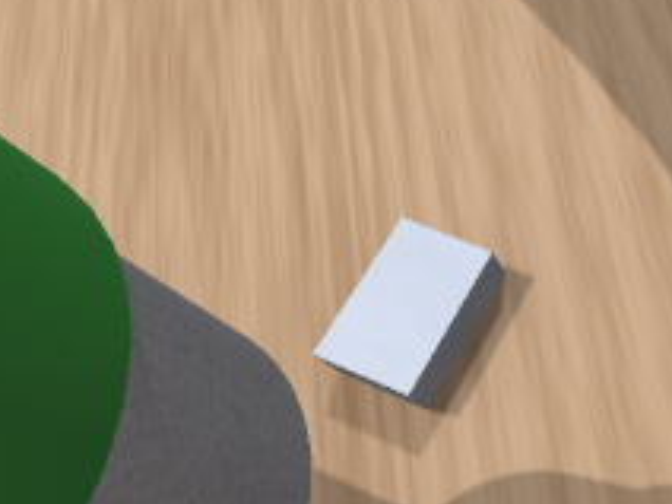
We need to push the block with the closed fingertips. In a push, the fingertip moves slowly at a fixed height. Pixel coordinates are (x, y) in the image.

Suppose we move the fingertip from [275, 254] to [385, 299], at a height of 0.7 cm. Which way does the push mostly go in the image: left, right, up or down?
right

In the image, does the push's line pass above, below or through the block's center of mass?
Through it

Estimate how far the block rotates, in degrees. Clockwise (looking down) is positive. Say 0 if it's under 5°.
0
